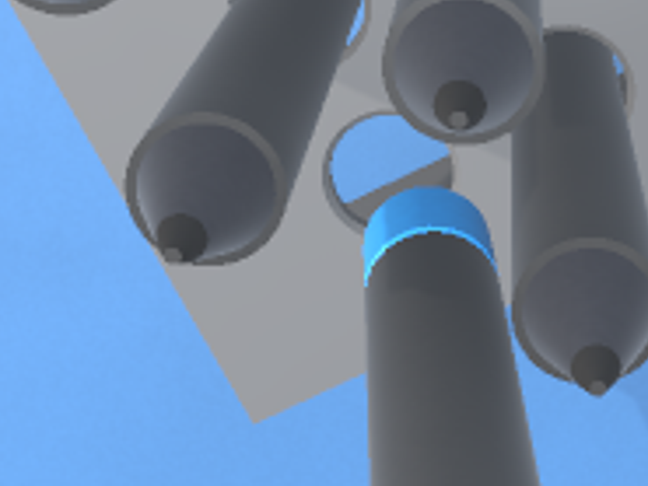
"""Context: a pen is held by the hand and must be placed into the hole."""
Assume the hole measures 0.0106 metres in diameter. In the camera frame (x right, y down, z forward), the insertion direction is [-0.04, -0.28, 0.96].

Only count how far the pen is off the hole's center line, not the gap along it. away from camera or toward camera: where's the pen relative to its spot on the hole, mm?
toward camera, 3 mm
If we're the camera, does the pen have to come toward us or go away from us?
away from us
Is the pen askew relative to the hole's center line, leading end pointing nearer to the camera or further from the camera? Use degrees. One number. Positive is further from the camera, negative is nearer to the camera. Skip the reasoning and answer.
-1
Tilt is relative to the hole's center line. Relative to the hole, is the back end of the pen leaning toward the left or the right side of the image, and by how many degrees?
Toward the right side, 5 degrees
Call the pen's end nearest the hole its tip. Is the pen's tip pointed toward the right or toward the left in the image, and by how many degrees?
Toward the left, 5°
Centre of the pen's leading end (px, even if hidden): (426, 241)
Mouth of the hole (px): (391, 176)
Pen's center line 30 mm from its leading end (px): (446, 416)
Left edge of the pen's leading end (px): (377, 235)
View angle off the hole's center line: 17°
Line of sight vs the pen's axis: 20°
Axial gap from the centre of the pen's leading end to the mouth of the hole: 25 mm
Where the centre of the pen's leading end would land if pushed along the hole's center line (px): (438, 150)
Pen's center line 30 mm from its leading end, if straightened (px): (406, 400)
